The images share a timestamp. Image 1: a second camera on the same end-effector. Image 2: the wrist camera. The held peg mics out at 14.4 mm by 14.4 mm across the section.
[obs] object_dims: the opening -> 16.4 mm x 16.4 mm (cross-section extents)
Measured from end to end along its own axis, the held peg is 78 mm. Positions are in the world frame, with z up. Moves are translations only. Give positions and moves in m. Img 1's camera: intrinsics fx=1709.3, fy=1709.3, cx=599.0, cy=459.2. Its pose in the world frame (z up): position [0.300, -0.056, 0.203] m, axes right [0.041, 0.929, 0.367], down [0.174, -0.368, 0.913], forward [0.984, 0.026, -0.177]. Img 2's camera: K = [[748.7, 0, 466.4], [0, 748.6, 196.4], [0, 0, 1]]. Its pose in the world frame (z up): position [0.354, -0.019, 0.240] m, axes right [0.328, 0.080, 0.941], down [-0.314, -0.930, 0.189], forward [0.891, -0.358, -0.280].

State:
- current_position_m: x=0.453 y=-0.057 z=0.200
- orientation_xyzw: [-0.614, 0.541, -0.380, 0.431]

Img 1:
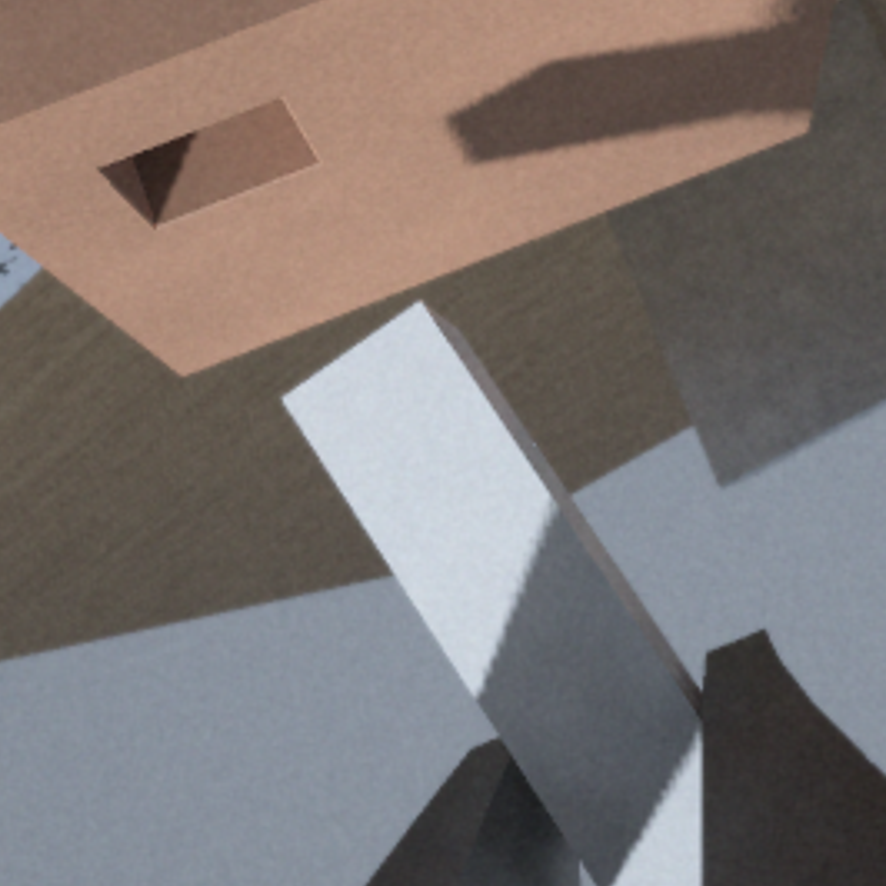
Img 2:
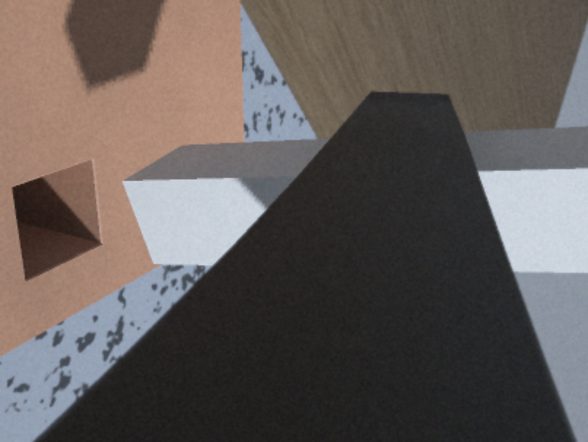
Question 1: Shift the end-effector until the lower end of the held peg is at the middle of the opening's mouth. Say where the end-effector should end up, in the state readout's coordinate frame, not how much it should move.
x=0.452 y=-0.064 z=0.178

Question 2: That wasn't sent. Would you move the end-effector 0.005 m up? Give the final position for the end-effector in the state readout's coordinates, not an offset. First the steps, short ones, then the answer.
Now at x=0.453 y=-0.057 z=0.200
Move by x=0.000 y=0.000 z=0.005
x: 0.453 + 0.000 = 0.453
y: -0.057 + 0.000 = -0.057
z: 0.200 + 0.005 = 0.205
Answer: x=0.453 y=-0.057 z=0.205
